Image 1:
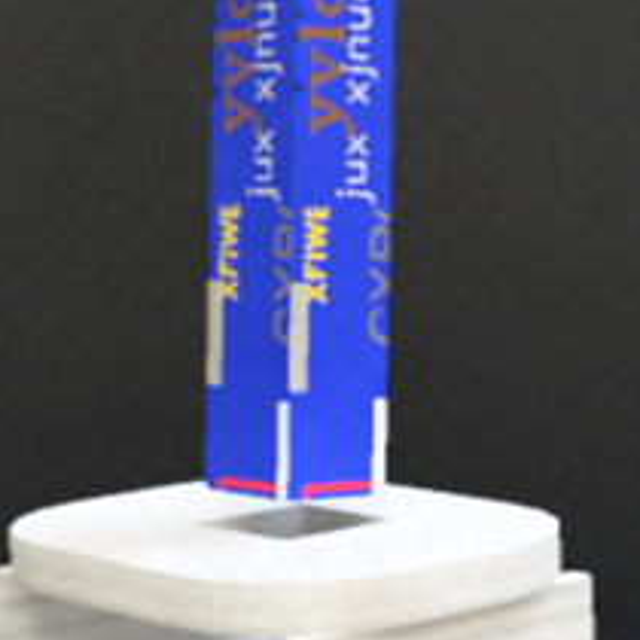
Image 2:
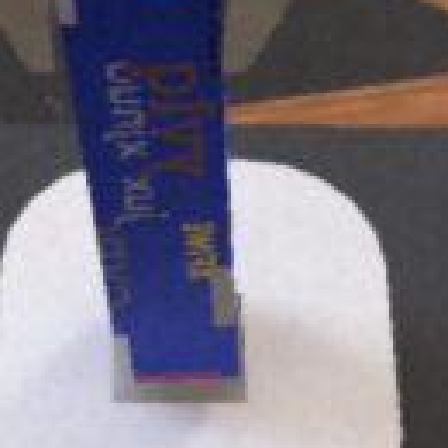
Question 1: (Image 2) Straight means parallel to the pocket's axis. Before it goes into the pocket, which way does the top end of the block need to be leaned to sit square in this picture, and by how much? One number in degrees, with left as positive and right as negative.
-5°
